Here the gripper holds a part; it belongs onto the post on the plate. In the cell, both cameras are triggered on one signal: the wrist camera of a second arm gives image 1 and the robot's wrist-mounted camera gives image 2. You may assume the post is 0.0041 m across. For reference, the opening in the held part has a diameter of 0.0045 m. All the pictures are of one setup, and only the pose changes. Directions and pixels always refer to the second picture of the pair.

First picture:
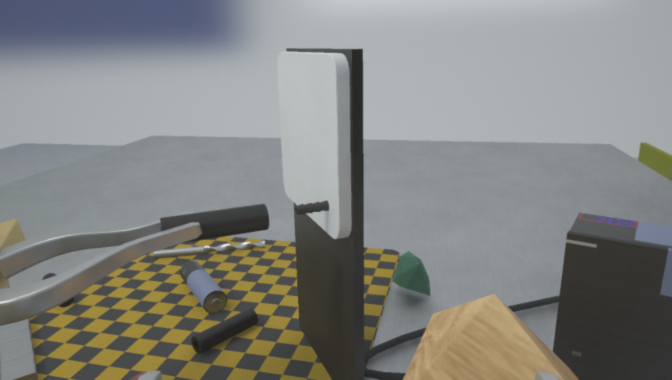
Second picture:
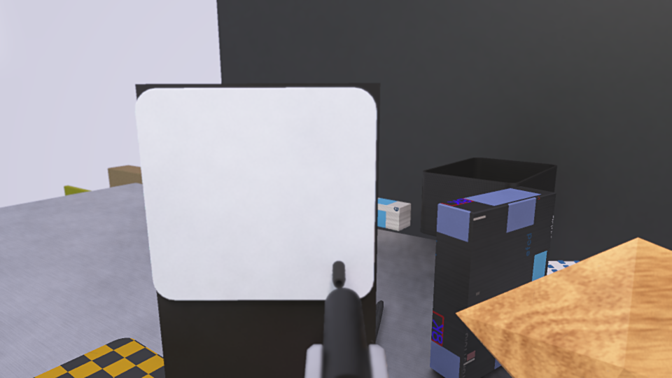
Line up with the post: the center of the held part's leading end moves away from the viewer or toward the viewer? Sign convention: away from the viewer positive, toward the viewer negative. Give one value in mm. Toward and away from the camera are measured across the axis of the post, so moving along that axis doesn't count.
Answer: -0.4
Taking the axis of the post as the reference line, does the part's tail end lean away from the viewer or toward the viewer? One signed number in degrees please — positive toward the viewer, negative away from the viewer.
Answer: 0
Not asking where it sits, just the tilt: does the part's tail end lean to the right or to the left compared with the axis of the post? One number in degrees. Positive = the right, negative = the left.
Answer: 0
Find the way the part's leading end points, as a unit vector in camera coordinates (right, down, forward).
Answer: [-0.01, -0.21, 0.98]

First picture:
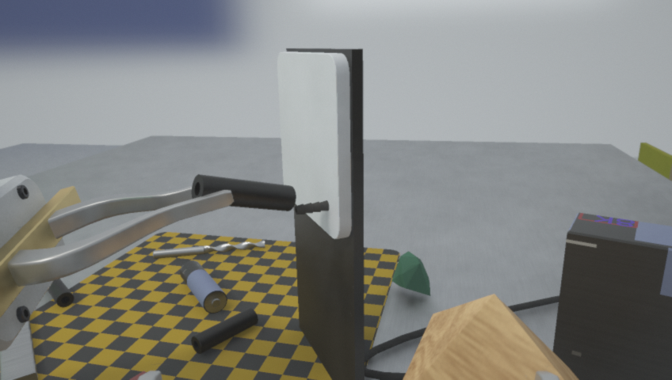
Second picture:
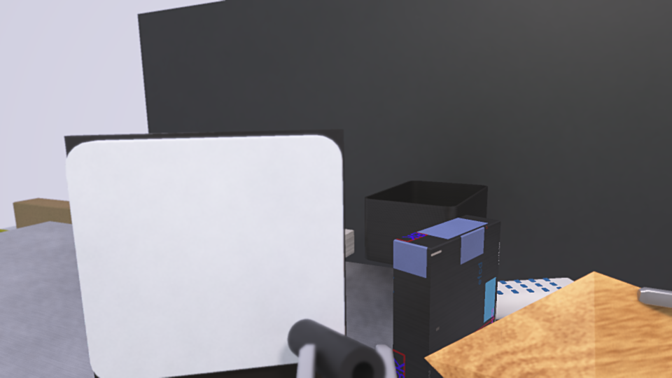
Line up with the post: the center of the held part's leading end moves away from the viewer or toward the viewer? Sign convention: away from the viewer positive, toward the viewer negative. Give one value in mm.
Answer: 4.6
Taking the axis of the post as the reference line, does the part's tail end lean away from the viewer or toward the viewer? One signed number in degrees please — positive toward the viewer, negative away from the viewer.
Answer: 15
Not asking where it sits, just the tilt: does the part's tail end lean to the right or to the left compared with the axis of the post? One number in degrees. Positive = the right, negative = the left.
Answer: 15
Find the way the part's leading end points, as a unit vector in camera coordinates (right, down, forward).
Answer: [-0.37, 0.13, 0.92]
